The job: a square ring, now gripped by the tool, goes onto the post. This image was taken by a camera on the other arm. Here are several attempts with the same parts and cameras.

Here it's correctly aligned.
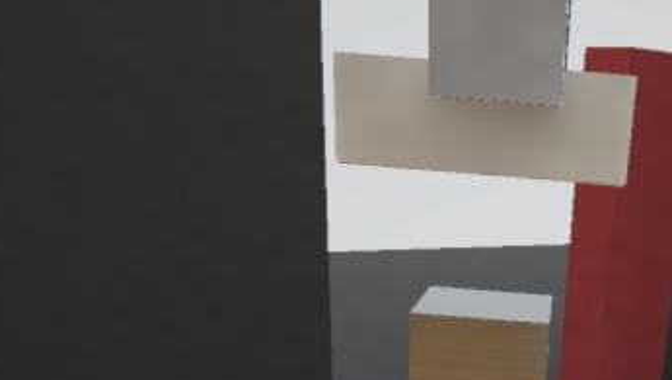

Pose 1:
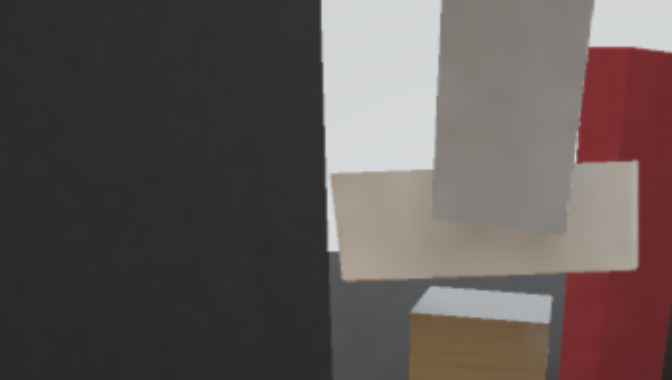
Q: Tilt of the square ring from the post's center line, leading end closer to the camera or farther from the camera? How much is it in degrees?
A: 4 degrees closer

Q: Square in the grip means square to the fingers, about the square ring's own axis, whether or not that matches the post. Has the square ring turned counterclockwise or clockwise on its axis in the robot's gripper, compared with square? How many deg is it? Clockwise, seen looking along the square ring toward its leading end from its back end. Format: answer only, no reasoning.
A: 0 degrees

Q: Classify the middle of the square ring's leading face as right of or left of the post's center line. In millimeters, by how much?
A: 1.6 mm right

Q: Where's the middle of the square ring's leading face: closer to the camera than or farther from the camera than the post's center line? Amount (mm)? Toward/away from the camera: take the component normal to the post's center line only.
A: 8.4 mm closer
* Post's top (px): (485, 303)

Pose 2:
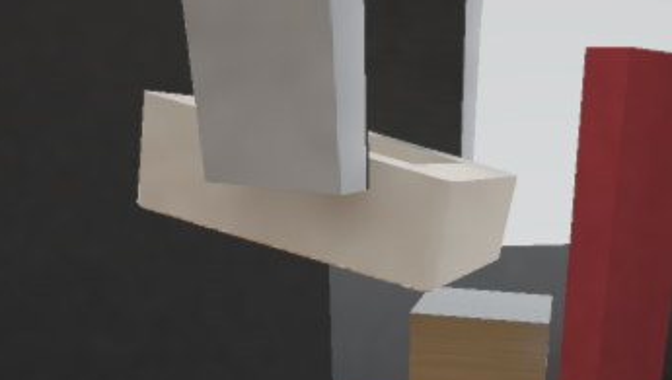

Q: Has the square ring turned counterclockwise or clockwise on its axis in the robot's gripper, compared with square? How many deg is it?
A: 0 degrees

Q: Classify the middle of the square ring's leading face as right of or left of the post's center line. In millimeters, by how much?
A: 23.4 mm left

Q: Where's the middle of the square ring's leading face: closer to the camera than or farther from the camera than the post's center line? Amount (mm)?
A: 11.2 mm closer
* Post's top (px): (485, 303)
